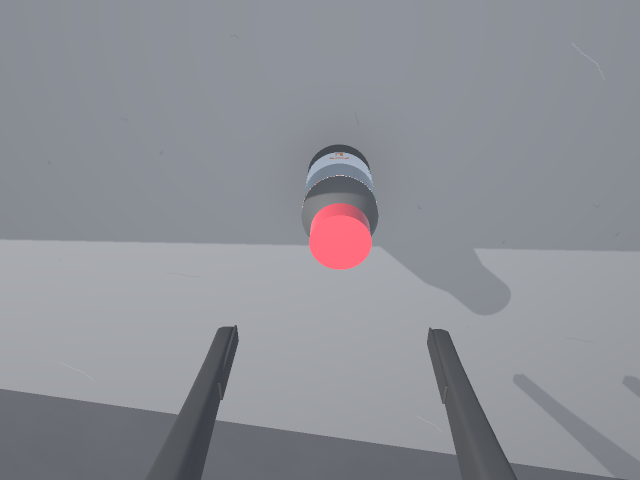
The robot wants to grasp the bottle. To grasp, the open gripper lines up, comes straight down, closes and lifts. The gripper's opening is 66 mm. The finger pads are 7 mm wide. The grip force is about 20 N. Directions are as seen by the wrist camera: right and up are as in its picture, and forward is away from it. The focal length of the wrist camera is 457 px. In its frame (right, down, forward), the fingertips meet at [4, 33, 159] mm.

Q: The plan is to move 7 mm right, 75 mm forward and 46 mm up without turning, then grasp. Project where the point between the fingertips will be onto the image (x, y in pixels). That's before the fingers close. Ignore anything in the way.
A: [341, 214]

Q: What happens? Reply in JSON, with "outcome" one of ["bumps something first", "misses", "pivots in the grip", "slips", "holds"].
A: {"outcome": "holds"}

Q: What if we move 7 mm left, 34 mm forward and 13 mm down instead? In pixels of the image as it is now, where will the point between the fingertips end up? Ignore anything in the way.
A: [314, 349]

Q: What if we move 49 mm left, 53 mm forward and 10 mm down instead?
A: [223, 332]

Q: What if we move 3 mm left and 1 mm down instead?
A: [323, 338]

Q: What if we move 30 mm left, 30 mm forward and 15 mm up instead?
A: [256, 283]

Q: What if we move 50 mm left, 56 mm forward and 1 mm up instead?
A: [223, 306]

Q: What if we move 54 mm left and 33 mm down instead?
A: [177, 428]

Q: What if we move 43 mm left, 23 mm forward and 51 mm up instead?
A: [222, 193]
